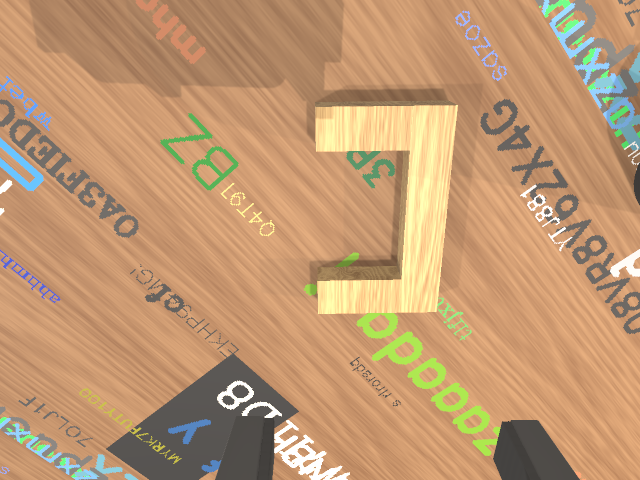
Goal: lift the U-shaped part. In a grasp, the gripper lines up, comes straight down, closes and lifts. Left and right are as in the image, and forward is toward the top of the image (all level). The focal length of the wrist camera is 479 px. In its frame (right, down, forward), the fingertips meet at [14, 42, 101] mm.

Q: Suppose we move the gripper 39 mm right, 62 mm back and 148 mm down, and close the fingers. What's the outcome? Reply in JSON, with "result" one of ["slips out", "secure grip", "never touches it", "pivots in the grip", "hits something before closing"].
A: {"result": "hits something before closing"}

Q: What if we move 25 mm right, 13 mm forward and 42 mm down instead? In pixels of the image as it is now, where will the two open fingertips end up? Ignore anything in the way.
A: [373, 284] and [539, 287]

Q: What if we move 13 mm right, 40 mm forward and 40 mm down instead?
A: [333, 193] and [517, 198]

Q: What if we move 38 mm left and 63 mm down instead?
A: [171, 288] and [313, 291]
